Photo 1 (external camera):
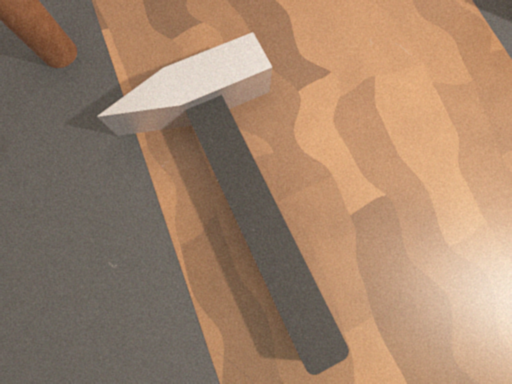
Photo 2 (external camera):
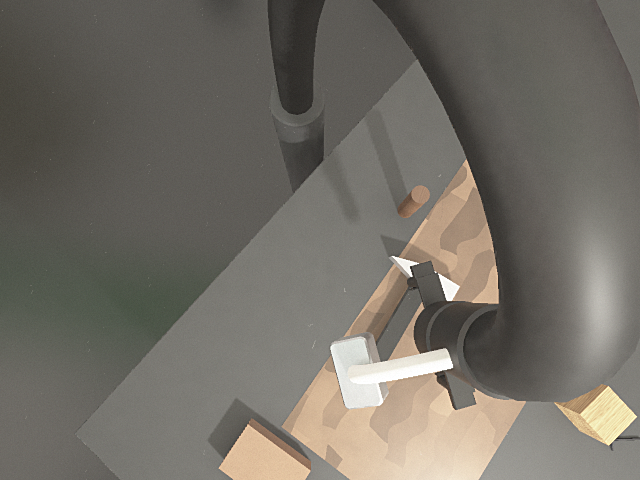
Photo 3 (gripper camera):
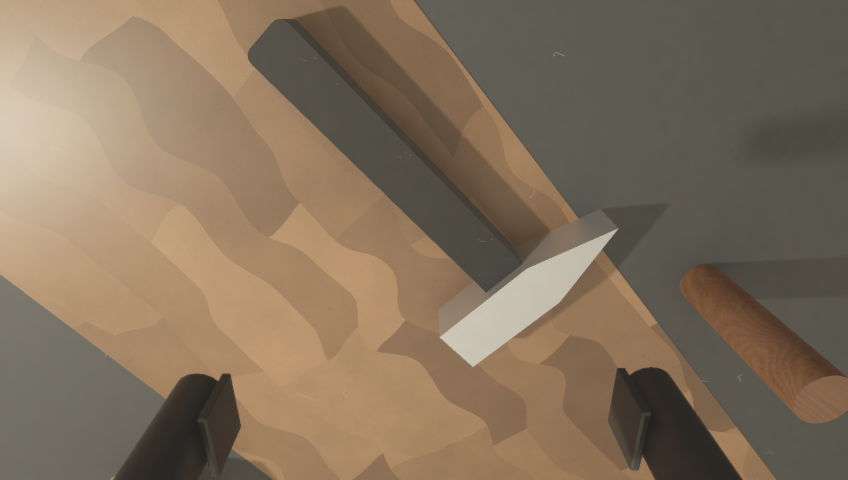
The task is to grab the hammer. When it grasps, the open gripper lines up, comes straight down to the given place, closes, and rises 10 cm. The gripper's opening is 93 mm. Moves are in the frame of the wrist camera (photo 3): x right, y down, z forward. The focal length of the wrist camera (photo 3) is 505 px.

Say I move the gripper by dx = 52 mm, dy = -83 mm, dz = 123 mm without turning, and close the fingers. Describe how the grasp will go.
A finger hits the hammer on the way in.

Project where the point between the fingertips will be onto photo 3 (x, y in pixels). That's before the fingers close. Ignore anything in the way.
(528, 151)

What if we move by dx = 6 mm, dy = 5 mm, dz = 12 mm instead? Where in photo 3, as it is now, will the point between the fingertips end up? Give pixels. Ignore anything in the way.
(444, 403)

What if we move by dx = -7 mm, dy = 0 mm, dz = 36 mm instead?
(401, 362)

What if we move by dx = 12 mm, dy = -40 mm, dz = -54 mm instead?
(511, 229)

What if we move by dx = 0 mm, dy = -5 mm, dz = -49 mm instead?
(424, 466)
